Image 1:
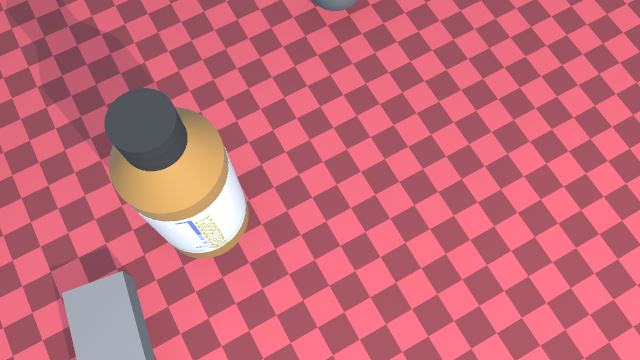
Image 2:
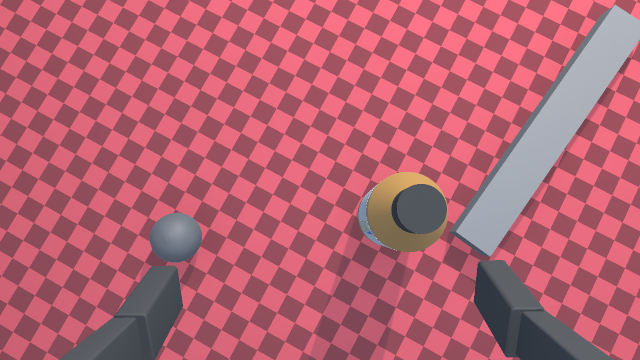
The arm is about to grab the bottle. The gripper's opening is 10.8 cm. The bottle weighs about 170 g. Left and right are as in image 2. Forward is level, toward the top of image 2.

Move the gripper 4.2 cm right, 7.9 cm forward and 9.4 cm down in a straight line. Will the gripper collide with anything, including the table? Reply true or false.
false
